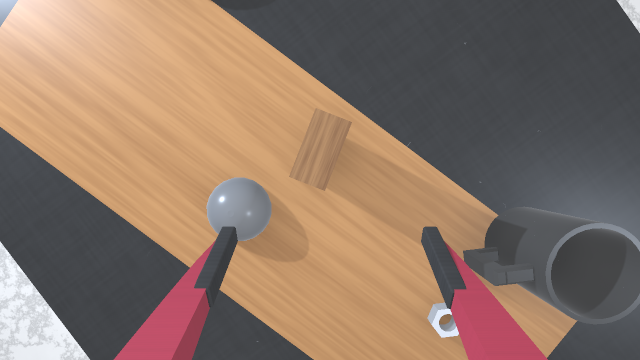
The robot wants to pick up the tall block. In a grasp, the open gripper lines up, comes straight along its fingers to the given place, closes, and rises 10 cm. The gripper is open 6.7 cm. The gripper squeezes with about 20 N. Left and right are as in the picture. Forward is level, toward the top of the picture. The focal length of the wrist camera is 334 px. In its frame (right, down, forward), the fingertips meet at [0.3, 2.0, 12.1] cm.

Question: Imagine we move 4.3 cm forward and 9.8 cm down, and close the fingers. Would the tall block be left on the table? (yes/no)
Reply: no

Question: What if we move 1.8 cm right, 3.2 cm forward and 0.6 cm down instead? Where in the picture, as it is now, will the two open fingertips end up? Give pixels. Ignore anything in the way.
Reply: [287, 148] and [466, 147]

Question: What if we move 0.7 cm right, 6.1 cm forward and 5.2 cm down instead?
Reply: [276, 94] and [408, 93]

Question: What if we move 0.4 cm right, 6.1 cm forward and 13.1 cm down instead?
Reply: [288, 117] and [378, 116]

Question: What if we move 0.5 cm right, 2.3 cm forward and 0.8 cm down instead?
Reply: [253, 170] and [429, 169]

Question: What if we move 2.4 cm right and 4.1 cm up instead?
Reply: [287, 269] and [570, 270]

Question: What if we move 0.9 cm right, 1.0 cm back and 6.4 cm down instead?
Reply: [284, 229] and [405, 229]

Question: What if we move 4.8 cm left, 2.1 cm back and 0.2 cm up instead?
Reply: [105, 290] and [288, 291]

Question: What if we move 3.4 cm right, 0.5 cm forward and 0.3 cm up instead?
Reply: [331, 221] and [523, 221]
